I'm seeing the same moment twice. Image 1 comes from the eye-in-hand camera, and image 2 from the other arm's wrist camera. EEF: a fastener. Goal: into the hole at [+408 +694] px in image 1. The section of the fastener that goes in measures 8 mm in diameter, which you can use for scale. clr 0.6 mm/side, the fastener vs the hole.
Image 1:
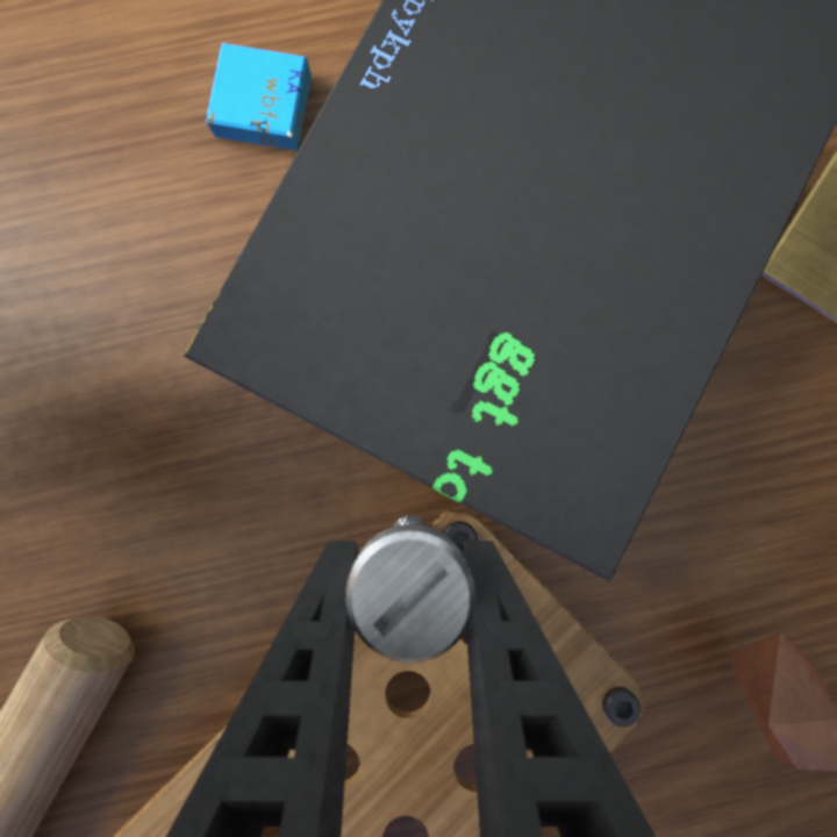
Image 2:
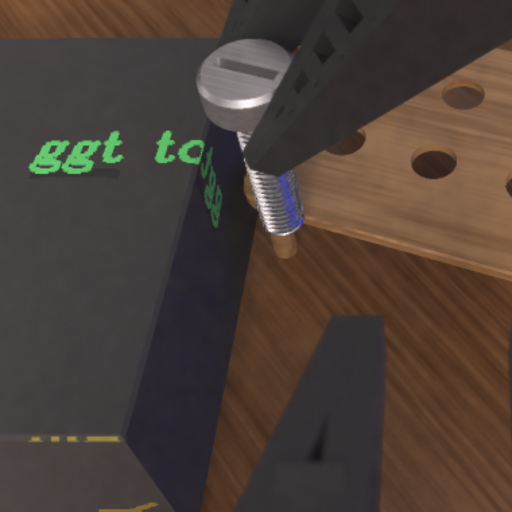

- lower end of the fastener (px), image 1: (410, 534)
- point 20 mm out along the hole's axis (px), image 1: (407, 765)
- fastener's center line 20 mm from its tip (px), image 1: (410, 559)
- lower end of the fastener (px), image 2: (283, 219)
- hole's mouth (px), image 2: (433, 160)
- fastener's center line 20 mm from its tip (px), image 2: (265, 149)
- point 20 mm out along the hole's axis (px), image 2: (431, 89)
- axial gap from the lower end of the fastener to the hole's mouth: 0 mm
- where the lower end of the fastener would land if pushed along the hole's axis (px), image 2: (283, 219)
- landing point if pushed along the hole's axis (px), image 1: (410, 534)
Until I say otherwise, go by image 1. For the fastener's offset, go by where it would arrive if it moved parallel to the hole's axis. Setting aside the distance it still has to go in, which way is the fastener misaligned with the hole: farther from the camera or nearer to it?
Nearer
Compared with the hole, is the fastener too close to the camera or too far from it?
Too close
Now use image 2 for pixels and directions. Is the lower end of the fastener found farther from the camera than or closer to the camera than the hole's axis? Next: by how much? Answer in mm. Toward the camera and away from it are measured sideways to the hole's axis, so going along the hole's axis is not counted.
9 mm closer
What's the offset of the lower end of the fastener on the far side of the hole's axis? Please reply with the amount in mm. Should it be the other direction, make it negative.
-9
